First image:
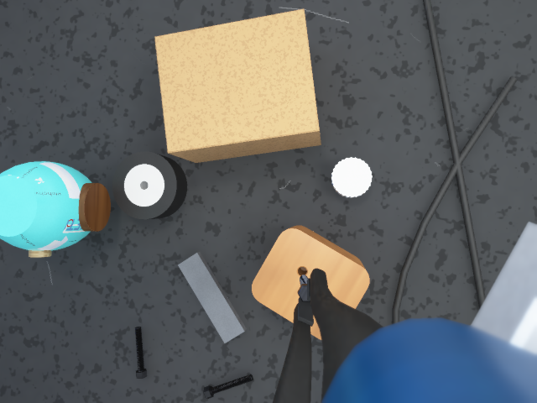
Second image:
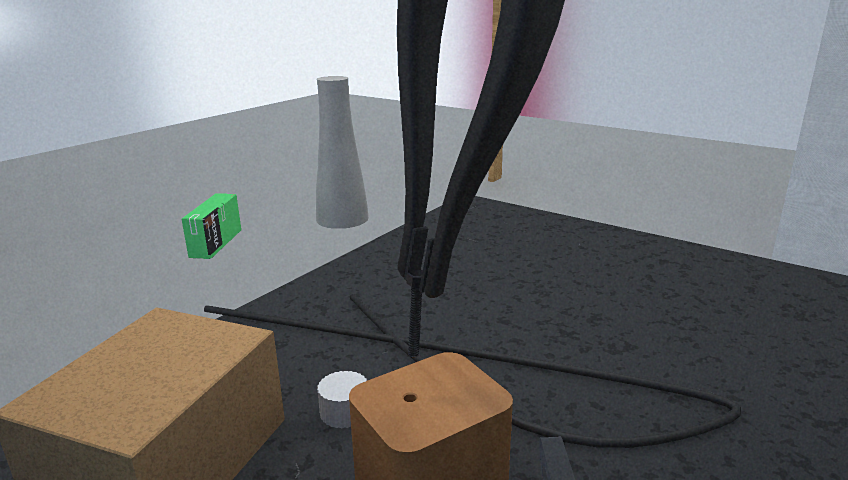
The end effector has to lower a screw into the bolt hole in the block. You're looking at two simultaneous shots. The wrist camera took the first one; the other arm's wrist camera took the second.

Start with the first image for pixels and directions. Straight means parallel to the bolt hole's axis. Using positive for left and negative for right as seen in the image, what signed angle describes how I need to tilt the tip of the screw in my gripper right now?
-6°
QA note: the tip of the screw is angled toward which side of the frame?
Left
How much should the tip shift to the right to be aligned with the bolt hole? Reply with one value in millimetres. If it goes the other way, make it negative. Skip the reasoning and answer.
-1.8
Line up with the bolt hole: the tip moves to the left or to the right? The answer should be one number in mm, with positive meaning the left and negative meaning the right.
1.8
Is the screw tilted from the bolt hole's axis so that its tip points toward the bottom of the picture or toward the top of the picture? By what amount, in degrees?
up, 1°
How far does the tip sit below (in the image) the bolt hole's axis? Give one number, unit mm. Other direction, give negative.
0.8
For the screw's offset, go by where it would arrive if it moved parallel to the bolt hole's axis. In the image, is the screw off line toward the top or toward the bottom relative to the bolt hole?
Toward the bottom
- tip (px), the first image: (303, 279)
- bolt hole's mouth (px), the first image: (302, 271)
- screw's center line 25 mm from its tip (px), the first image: (306, 290)
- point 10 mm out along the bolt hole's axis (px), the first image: (300, 274)
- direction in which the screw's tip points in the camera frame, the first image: [0.03, 0.00, 1.00]
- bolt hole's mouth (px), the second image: (410, 397)
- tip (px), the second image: (413, 354)
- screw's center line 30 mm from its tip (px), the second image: (417, 274)
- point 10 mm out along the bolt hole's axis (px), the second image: (409, 373)
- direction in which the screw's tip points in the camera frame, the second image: [-0.05, 0.95, 0.32]
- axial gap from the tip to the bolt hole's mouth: 17.0 mm
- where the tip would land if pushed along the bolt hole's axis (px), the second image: (414, 395)
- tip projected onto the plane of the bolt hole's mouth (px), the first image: (305, 273)
